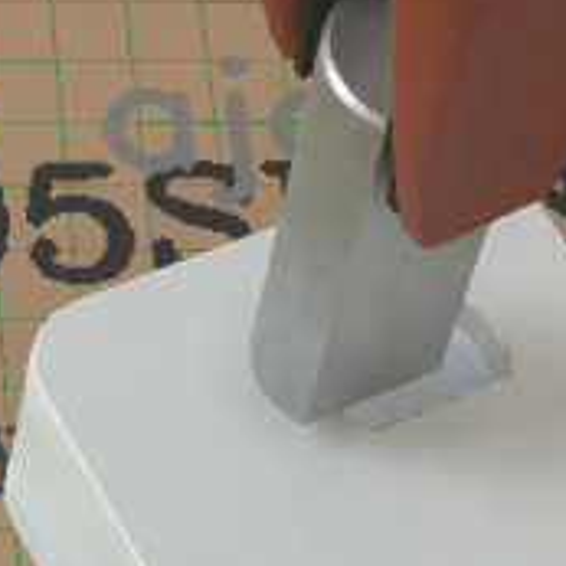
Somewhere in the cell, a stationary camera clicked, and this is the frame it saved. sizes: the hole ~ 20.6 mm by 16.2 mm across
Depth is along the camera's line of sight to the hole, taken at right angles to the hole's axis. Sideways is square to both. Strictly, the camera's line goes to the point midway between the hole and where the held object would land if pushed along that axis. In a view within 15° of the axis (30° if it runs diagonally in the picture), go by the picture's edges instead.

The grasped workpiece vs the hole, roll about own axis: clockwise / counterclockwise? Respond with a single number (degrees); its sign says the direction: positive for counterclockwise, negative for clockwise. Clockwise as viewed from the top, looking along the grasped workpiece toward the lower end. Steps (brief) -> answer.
Across its lower end, its midline runs from (267,391) to (419,328)
Matched to the hole, that would run from (267,391) to (419,328)
So it's rolled about 0°
Answer: 0

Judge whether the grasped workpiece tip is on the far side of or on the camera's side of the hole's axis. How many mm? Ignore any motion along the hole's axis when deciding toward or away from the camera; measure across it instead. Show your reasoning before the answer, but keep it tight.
Lower end at (343,359), hole at (412,357)
Gap along the axis ≈ 2.4 mm
Pushed straight in, it lands at (339,371)
Its miss has a component of 38.5 px towards the camera
Scale that way ≈ 7.65 px/mm
Offset = 38.5 / 7.65 = 5.0 mm
Answer: Camera's side, 5.0 mm
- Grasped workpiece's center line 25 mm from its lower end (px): (382,225)
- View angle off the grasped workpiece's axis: 34 degrees
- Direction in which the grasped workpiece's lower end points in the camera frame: [0.03, 0.50, 0.86]
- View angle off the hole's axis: 35 degrees
